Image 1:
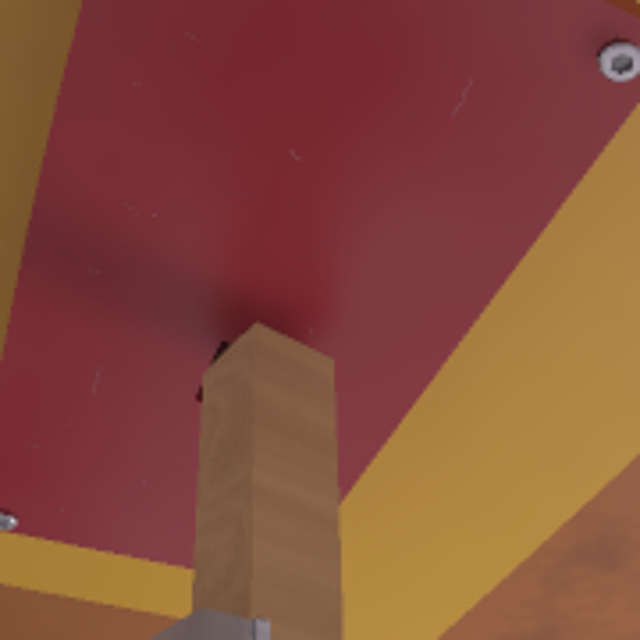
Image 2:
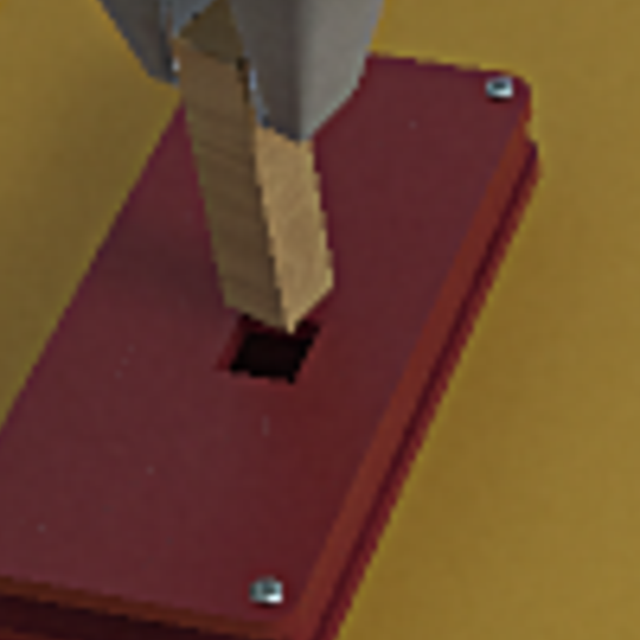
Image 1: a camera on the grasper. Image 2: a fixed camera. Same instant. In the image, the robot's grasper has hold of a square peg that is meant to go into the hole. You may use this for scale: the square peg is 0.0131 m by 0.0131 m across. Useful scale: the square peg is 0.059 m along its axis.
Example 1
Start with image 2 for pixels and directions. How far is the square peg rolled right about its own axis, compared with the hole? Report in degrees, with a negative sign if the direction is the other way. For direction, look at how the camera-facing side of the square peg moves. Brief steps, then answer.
Across its tip, its midline runs from [251, 284] to [308, 309]
Matched to the hole, that would run from [247, 290] to [313, 303]
So it's rolled about 16° left
Final answer: -16
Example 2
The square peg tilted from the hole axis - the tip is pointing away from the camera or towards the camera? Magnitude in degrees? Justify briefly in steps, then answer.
Tip at [280, 296]
50 mm back along its center line: [237, 73]
If it were straight, that would be at [226, 69]
The difference has a component of 6.1 px towards the camera
At about 4.16 px/mm, that's 6.1 / 4.16 = 1.5 mm
Its back end leans asin(1.5 / 50) = 2° that way, so its tip points away from the camera
Final answer: 2° away
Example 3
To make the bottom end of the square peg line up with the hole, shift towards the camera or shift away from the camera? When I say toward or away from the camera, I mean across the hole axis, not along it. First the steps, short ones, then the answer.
Image 2: tip at [280, 296], hole at [268, 346]
Image 1: tip at [268, 362], hole at [253, 382]
Let g be the gap along the axis, d the offset away from image 2's camera, and s the offset to the right in image 2
s ≈ 3.8 mm
In image 2 it looks 7.8 mm out along the axis: 0.72 g + 0.7 d = 7.8
In image 1 it looks -3.0 mm out along the axis: 0.76 g - 0.63 d - 0.15 s = -3.0
Solving: g = 3.3 mm, d = 7.8 mm
Final answer: Towards
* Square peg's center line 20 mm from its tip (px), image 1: [267, 479]
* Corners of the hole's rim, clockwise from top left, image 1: [221, 340], [315, 365], [282, 421], [194, 400]
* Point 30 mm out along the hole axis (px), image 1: [242, 554]
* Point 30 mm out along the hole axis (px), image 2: [236, 215]
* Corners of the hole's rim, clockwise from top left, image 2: [243, 310], [322, 323], [293, 383], [213, 370]
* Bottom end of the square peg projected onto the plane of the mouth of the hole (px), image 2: [283, 310]
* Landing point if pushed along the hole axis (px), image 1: [269, 345]
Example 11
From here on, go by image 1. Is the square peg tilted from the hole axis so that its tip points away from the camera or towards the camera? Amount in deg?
1° towards
